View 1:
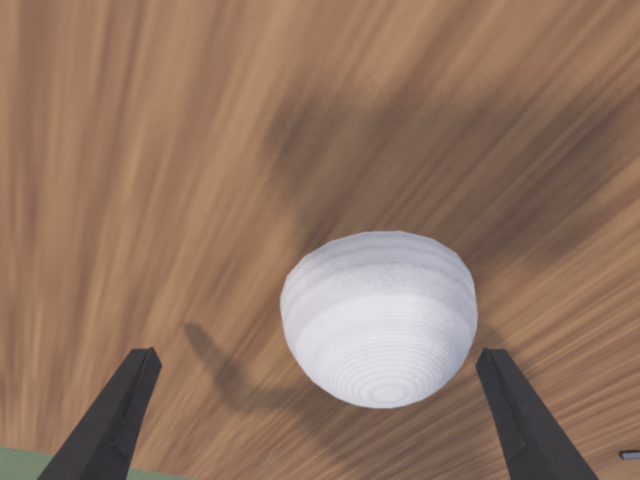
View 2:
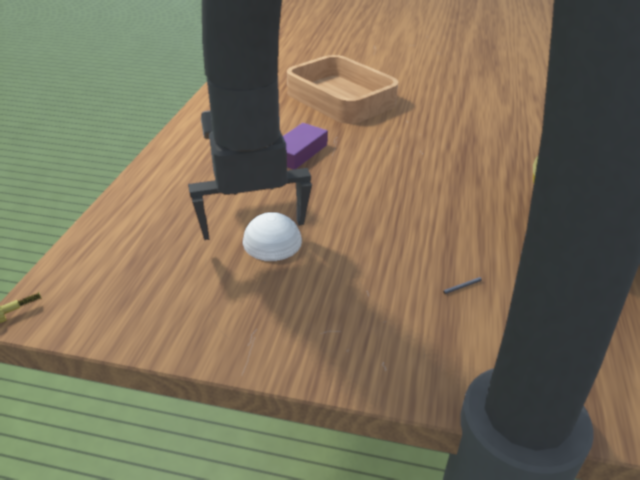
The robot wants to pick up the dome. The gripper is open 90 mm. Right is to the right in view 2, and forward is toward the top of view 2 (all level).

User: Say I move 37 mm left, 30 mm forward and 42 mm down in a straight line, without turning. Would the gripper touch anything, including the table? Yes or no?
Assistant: Yes
